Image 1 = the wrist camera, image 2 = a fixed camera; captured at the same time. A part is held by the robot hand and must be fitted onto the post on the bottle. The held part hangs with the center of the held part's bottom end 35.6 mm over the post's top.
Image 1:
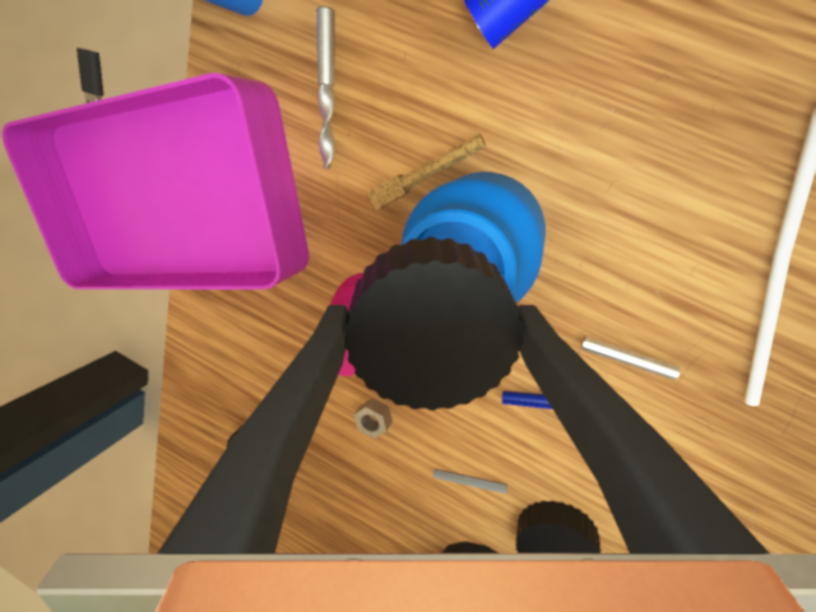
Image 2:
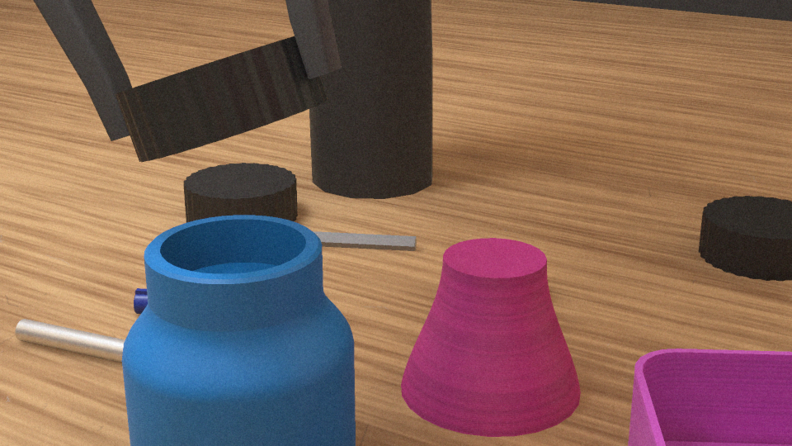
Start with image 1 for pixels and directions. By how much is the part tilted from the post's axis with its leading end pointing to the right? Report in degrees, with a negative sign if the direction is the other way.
-19.2

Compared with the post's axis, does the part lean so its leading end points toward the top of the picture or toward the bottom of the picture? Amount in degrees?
6.7° up

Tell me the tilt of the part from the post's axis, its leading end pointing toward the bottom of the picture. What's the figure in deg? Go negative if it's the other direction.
-6.7

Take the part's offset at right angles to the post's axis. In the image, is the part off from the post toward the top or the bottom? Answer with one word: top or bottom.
bottom

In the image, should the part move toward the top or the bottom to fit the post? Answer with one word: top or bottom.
top
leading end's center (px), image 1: [430, 311]
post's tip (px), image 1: [453, 271]
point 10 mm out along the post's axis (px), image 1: [448, 278]
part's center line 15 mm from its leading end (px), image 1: [432, 333]
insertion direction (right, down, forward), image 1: [0.33, -0.36, 0.87]
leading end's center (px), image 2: [234, 130]
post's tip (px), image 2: [233, 244]
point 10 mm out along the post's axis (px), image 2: [231, 214]
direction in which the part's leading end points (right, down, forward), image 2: [0.30, 0.94, 0.17]
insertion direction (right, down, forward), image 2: [0.00, 0.93, 0.36]
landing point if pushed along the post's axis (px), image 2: [240, 239]
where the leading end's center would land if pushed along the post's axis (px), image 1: [451, 282]
